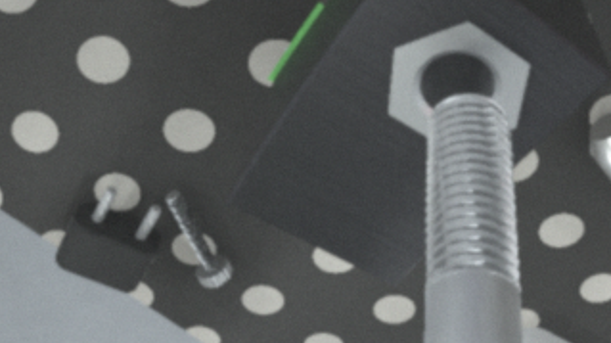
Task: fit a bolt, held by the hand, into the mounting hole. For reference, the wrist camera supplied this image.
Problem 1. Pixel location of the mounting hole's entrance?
(457, 88)
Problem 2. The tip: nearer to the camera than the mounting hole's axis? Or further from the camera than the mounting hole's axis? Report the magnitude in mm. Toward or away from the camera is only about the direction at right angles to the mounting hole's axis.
Nearer, 3 mm
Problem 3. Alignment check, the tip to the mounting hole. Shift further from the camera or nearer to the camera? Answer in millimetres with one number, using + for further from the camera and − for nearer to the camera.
3
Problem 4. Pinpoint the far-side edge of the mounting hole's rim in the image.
(458, 120)
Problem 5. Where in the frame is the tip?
(469, 120)
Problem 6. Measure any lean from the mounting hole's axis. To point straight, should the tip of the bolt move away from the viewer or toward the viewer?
away
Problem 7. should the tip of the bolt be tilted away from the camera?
yes
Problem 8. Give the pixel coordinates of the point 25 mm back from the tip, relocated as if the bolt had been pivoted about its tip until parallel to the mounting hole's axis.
(471, 192)
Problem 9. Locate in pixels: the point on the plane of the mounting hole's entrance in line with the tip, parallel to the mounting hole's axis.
(467, 77)
